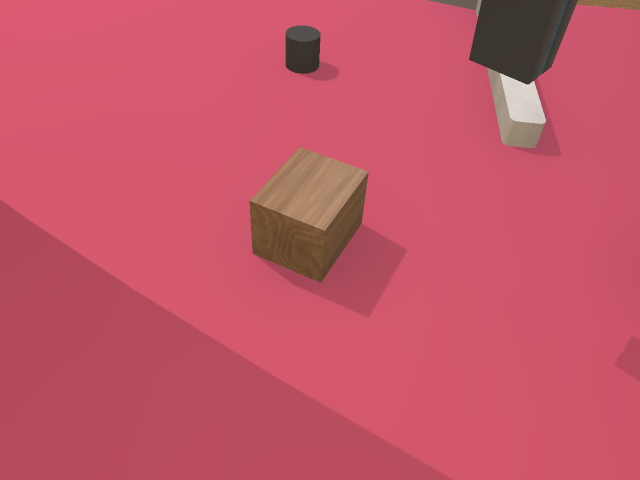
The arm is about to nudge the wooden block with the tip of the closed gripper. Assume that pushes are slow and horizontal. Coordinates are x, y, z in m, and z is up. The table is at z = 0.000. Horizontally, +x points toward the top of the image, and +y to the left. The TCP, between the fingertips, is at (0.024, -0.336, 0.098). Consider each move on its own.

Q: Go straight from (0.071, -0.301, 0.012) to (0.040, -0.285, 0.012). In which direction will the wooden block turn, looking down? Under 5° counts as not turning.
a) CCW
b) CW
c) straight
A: b

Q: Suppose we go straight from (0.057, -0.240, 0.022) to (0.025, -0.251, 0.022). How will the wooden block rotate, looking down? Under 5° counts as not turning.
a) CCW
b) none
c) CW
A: a

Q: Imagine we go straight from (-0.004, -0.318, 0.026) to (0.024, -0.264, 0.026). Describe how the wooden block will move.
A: It slides, and turns clockwise by about 25° (seen from above).

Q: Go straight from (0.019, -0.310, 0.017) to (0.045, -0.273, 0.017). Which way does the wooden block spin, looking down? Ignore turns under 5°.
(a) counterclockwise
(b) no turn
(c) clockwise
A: a

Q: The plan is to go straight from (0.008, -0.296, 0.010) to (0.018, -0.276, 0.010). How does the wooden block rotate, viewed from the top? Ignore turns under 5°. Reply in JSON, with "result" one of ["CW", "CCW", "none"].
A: {"result": "CW"}

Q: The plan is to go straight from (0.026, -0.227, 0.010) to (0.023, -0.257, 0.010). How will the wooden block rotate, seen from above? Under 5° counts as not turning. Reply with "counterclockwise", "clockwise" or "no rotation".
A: counterclockwise

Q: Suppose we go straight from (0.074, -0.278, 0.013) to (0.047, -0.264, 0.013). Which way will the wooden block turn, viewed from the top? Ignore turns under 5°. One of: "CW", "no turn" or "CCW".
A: CCW
